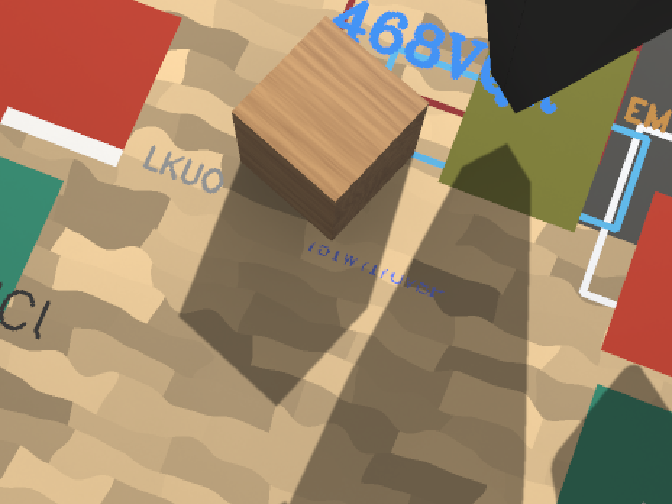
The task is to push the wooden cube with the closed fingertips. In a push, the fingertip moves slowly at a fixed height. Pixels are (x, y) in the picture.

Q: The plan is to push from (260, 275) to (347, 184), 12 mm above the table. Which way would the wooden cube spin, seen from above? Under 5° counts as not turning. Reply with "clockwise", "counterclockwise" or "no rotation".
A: counterclockwise
